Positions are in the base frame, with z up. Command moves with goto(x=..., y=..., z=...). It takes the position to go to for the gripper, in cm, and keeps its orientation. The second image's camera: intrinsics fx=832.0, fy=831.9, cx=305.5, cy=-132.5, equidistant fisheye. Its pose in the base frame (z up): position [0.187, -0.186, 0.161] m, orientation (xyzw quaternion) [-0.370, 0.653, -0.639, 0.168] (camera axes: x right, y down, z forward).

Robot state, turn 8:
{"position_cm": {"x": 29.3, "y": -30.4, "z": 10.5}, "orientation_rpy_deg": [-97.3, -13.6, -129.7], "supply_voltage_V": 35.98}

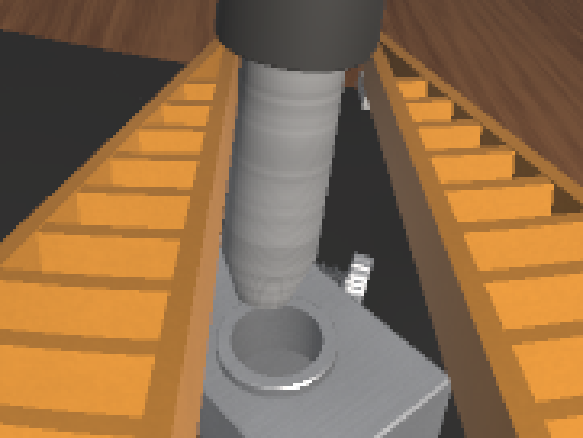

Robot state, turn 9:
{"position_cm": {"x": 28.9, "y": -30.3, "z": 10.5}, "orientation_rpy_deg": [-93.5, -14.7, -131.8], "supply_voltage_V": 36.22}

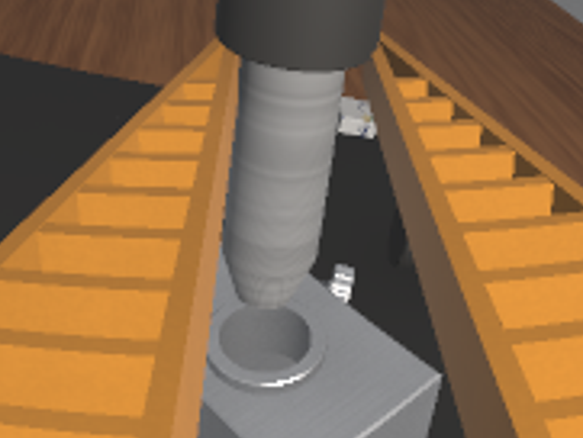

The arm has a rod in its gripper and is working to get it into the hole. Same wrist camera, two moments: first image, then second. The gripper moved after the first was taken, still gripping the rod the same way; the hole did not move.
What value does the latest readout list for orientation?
[-93.5, -14.7, -131.8]
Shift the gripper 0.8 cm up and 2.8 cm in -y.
goto(x=28.9, y=-33.1, z=11.3)
